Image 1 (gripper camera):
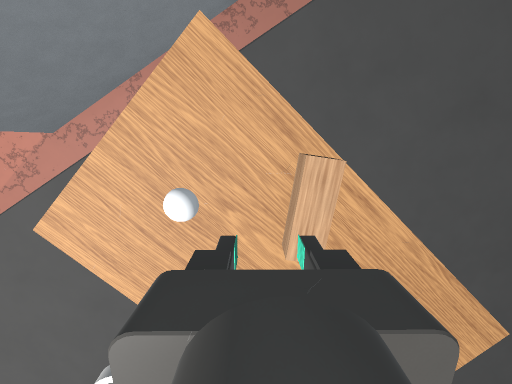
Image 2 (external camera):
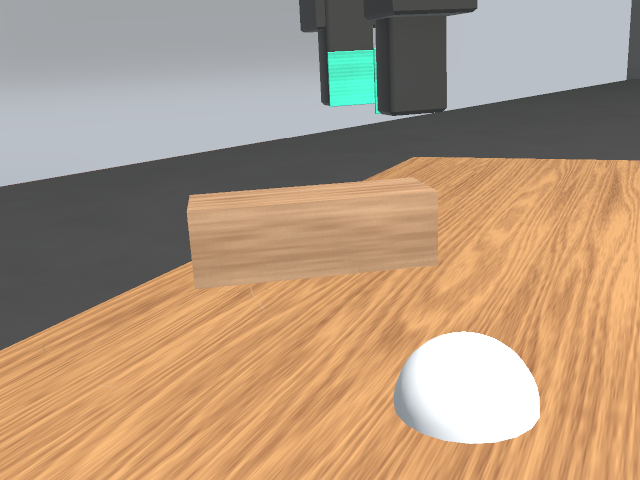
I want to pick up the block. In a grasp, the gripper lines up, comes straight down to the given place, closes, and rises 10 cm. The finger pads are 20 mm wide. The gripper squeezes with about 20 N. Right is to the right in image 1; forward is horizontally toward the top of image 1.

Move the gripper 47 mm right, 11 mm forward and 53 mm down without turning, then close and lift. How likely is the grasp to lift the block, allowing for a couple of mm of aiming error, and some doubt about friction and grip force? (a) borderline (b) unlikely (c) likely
c

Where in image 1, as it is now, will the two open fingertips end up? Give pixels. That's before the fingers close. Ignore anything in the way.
(288, 211) and (334, 211)

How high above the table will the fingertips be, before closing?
18 mm

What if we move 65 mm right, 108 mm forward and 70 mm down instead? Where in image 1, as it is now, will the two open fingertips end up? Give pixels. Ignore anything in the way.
(306, 111) and (354, 111)

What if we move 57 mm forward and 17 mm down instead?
(237, 170) and (296, 170)

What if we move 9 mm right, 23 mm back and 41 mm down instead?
(250, 247) and (297, 247)

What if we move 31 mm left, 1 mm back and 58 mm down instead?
(211, 220) and (256, 220)

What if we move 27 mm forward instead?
(236, 213) and (299, 213)

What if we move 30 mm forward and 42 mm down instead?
(240, 196) and (290, 195)

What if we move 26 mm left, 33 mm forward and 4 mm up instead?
(200, 208) and (264, 208)
